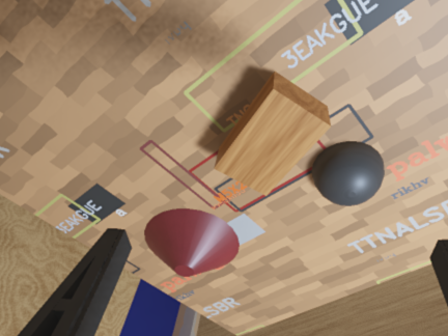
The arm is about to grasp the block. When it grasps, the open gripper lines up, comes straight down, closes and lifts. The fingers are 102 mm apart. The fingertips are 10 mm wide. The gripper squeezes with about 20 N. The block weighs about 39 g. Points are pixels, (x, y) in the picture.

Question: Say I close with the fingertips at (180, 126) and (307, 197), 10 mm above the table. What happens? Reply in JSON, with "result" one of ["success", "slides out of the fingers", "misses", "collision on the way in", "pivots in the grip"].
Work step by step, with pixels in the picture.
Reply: Way in: clear.
The fingers overlap it by 14 mm from their tips.
Width at the pads: 40 mm
Once gripped, the pads press on it head-on.
Weight: about 39 g
Center of mass: (270, 137), 28 mm horizontally from the middle of where it's gripped
The pads can hold that.
Answer: {"result": "success"}
